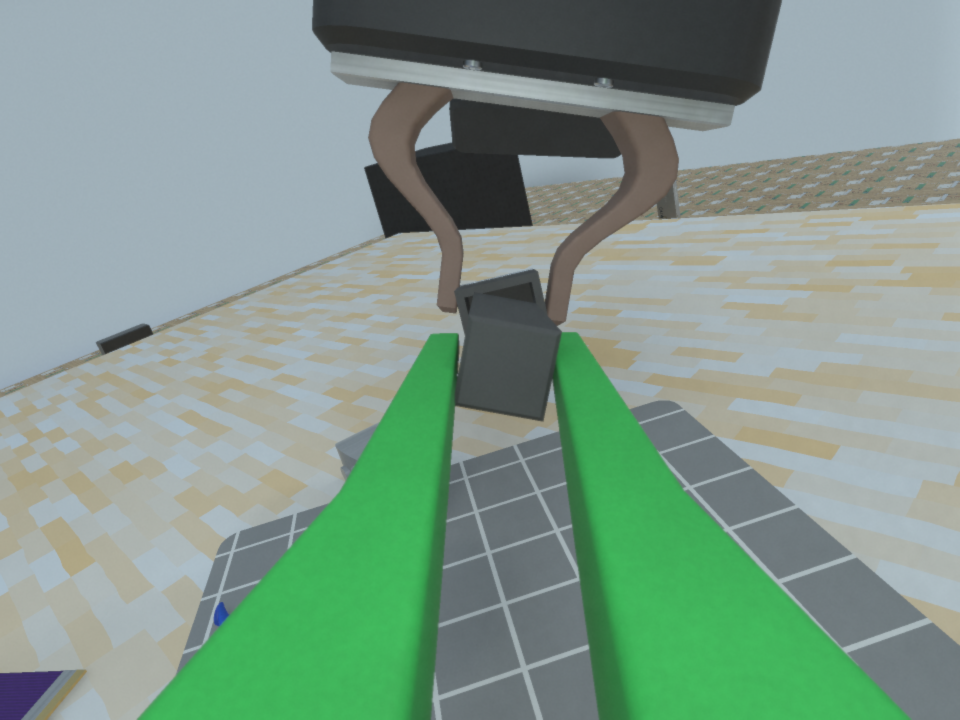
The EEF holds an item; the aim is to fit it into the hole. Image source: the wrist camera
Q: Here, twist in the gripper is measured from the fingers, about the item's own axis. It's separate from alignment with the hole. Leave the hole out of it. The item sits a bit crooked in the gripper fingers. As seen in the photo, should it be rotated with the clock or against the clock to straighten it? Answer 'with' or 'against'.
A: against
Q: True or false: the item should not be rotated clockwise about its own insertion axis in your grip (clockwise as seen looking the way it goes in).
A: True
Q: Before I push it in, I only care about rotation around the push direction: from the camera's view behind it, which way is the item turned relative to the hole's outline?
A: Clockwise
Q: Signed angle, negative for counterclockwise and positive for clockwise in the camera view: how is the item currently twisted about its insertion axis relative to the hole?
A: 24°
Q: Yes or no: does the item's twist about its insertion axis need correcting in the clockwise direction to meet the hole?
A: No
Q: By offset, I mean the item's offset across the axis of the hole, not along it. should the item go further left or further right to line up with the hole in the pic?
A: further right
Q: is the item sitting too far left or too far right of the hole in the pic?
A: too far left
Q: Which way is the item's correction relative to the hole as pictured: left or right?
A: Right
